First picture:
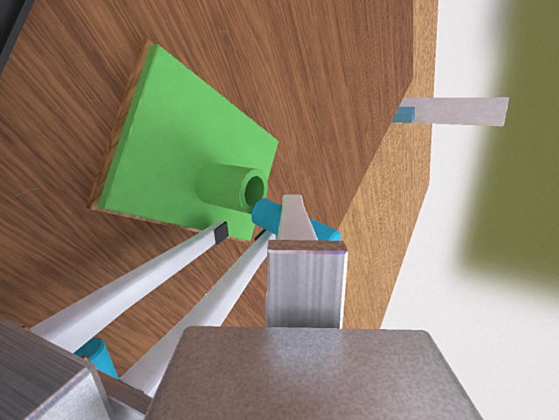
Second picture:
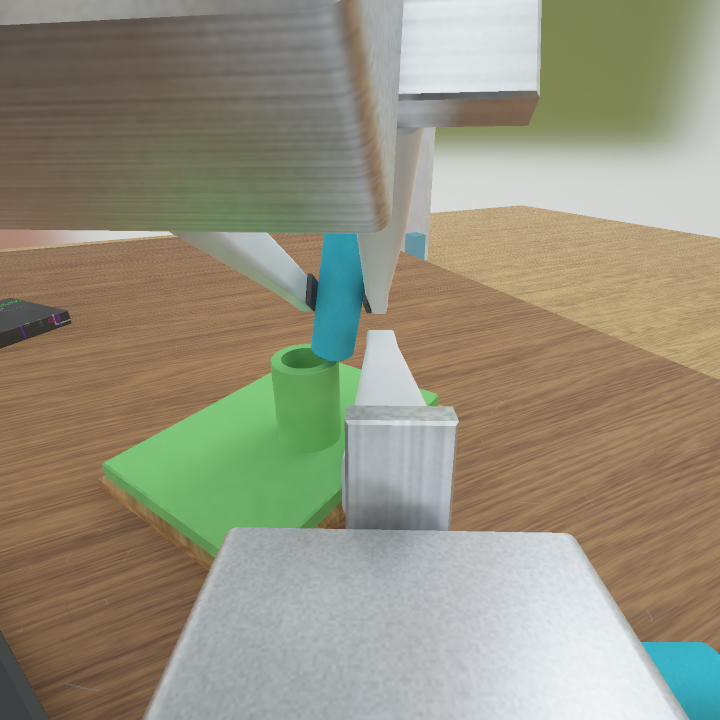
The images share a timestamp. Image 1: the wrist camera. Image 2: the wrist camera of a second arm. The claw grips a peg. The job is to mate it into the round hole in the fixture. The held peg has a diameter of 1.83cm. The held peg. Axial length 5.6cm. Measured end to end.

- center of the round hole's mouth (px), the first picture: (254, 191)
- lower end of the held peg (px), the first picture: (259, 210)
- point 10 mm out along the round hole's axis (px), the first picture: (267, 194)
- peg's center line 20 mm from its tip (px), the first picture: (283, 222)
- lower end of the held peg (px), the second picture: (332, 351)
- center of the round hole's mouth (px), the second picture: (304, 357)
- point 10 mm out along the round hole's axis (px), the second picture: (303, 336)
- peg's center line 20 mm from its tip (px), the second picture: (338, 309)
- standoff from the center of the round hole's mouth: 3.6 mm
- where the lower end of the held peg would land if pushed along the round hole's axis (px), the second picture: (332, 359)
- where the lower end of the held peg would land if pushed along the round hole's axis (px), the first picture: (254, 209)
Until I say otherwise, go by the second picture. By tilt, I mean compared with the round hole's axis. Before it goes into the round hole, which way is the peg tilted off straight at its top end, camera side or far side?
Camera side
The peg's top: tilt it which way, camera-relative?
Away from the camera.
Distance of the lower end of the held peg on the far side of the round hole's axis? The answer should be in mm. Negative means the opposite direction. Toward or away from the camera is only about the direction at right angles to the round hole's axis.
-3.0
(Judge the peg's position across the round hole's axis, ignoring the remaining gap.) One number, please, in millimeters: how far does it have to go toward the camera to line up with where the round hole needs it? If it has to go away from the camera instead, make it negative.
-3.0 mm
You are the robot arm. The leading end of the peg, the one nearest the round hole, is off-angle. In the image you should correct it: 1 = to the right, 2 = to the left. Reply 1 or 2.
1
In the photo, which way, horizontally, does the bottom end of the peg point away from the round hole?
Left
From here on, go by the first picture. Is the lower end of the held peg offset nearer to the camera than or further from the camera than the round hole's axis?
further
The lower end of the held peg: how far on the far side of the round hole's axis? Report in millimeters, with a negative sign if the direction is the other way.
+4.3
